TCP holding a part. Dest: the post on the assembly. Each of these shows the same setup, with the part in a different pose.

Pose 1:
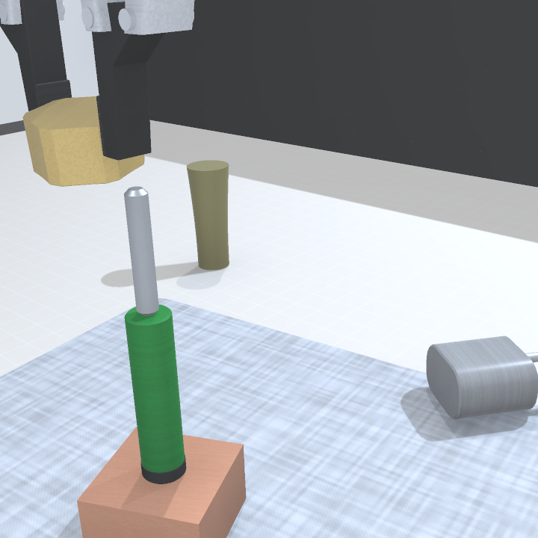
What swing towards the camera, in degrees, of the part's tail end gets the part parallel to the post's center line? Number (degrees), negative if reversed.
-7
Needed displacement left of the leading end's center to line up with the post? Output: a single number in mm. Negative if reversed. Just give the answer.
-11.5
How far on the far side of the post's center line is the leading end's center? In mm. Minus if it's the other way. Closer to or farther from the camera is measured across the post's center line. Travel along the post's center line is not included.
-0.9
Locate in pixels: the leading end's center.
(90, 166)
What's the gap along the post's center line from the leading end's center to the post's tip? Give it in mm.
7.6 mm

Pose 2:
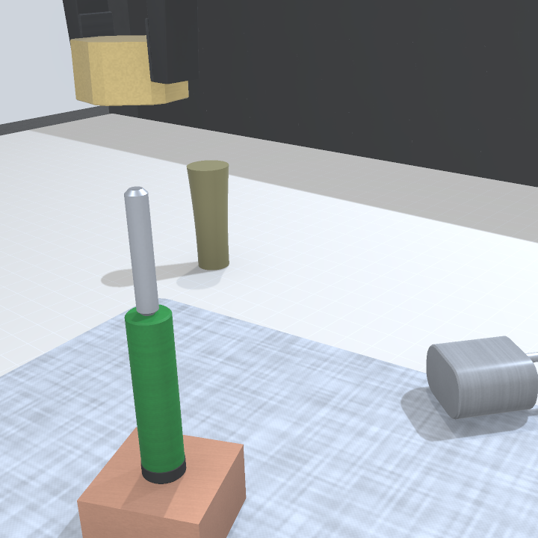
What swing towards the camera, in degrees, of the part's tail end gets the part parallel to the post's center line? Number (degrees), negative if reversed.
2
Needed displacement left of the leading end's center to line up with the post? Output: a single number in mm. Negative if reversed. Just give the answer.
1.8
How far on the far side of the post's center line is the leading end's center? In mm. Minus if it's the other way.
-0.6
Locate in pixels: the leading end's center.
(133, 98)
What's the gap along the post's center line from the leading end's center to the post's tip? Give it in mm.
25.0 mm

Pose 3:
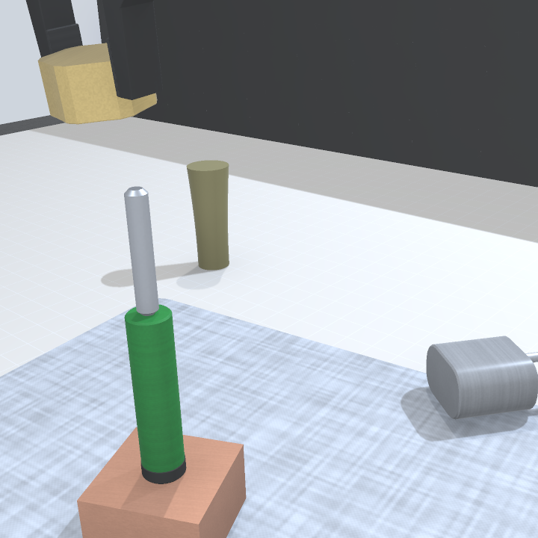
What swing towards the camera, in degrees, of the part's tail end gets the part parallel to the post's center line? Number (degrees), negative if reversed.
-4
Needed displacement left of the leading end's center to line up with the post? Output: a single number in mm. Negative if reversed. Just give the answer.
-6.1
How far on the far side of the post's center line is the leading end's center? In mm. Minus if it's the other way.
9.9
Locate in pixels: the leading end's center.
(104, 108)
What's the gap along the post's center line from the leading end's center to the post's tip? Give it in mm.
20.9 mm

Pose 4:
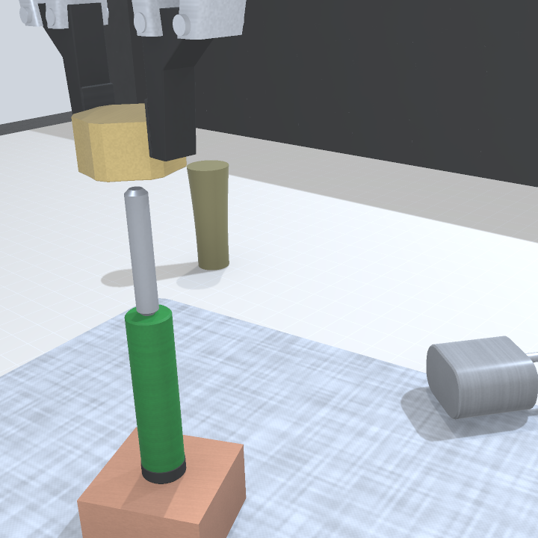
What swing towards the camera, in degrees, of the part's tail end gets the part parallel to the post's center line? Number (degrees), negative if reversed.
0
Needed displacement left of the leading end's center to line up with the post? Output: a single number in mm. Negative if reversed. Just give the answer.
0.0
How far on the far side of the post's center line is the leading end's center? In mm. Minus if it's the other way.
0.0
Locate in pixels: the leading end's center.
(133, 168)
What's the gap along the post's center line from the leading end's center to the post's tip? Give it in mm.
5.9 mm
